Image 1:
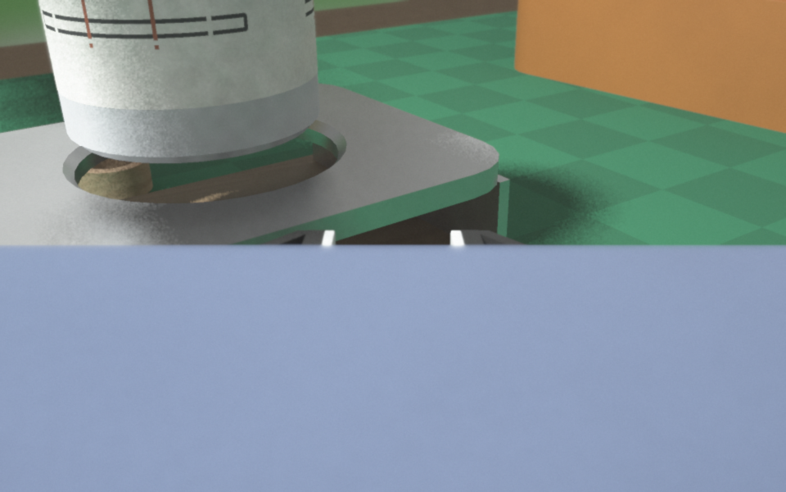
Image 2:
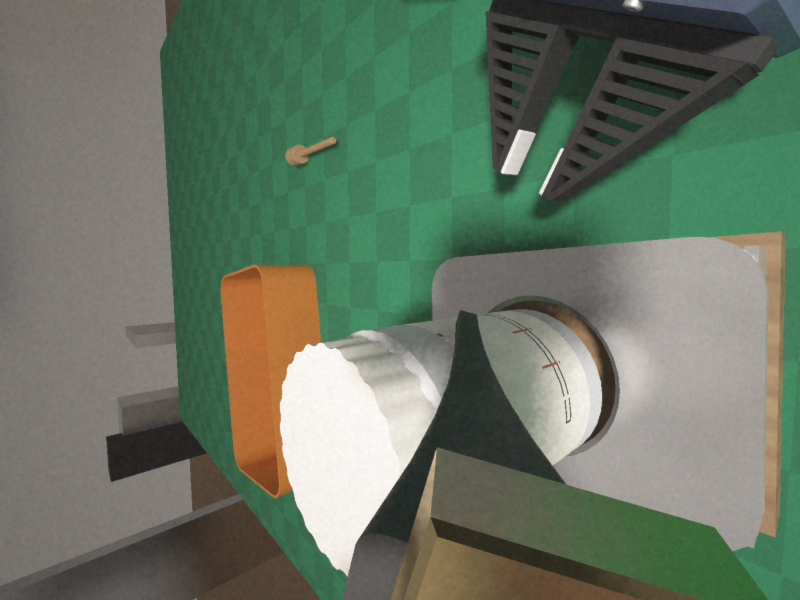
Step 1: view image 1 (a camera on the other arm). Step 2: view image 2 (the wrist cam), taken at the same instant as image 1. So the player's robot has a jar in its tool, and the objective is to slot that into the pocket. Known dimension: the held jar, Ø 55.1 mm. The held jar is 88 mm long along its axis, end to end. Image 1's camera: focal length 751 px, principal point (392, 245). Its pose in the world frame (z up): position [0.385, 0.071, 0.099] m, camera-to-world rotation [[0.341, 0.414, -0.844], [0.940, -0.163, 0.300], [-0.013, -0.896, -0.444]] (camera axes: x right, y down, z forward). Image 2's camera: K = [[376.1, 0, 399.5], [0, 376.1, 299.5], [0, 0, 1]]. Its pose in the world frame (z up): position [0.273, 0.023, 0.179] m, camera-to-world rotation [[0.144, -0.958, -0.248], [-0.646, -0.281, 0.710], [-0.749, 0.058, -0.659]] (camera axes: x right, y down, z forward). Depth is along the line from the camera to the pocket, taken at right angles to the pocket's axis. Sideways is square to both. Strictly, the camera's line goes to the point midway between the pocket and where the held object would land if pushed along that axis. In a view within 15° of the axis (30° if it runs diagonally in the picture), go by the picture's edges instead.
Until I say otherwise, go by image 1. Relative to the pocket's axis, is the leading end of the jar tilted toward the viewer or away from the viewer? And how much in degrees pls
0 deg
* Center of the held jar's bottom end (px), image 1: (198, 124)
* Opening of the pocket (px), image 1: (209, 149)
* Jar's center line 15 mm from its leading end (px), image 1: (189, 57)
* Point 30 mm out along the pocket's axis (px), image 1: (192, 15)
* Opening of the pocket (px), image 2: (532, 375)
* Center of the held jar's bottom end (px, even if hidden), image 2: (527, 380)
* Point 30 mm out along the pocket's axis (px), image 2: (487, 391)
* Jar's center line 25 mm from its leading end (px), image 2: (489, 395)
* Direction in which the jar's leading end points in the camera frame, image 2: [0.75, -0.06, 0.66]
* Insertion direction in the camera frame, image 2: [0.75, -0.06, 0.66]
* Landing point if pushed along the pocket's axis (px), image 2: (535, 377)
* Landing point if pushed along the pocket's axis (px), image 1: (201, 150)
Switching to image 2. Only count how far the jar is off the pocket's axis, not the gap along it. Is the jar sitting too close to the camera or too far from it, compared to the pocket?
Too close
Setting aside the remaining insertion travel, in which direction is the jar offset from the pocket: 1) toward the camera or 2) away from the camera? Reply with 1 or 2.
1
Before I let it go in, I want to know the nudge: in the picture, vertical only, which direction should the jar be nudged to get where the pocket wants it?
Up
